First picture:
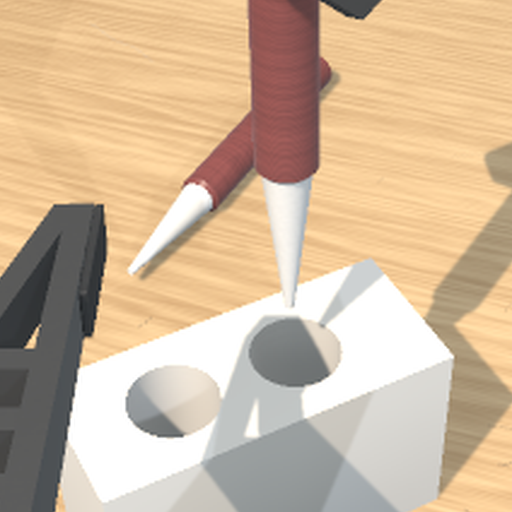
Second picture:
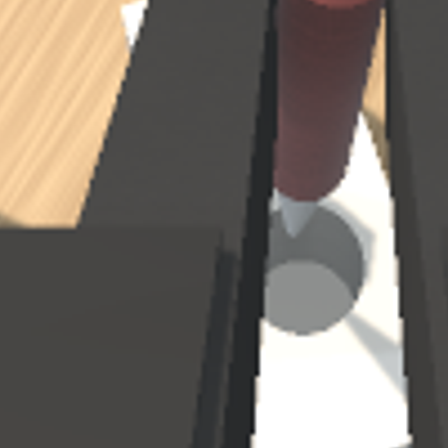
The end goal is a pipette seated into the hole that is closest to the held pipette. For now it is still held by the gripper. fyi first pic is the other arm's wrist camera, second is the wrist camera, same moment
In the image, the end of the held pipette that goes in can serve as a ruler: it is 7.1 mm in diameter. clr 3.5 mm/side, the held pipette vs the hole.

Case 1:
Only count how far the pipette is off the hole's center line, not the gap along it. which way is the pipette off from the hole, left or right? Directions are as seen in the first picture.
left
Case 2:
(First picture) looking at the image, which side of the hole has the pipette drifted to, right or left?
left
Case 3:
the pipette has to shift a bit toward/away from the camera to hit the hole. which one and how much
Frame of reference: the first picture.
away, 1.4 mm
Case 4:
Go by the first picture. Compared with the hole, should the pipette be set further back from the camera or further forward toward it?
Further back
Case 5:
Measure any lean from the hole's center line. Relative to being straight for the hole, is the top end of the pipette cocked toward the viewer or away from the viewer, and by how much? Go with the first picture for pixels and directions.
Away from the viewer, 2°
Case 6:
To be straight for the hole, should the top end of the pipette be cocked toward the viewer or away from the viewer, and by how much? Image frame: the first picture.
Toward the viewer, 2°
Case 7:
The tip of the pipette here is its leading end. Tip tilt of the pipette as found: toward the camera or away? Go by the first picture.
As found, the tip is tilted 2° toward the camera.
